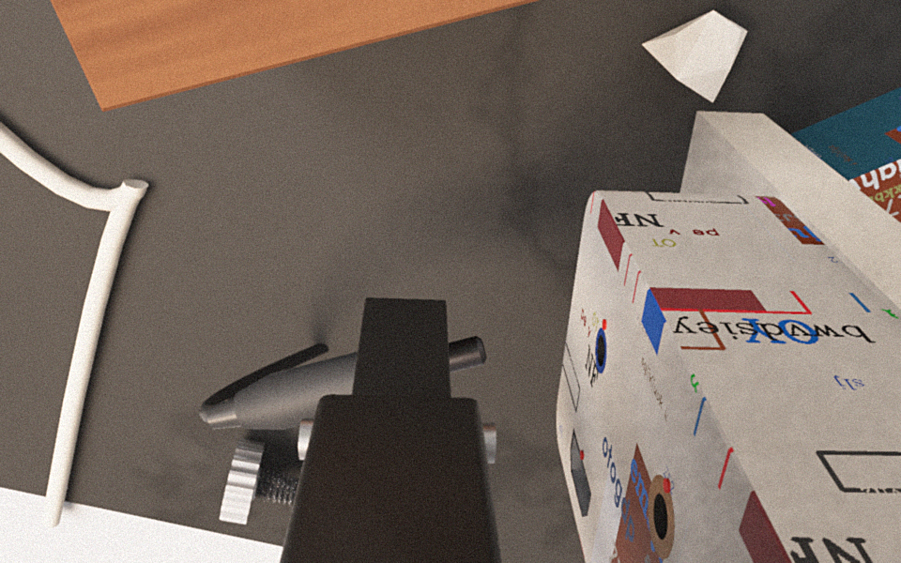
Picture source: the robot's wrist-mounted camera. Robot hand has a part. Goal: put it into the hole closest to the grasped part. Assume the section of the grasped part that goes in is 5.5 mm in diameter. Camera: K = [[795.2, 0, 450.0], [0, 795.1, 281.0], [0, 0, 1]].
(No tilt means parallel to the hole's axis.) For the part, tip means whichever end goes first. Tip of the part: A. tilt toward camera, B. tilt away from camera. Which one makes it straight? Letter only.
B
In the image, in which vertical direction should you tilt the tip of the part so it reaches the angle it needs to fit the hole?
Down
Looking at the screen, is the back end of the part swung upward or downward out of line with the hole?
downward
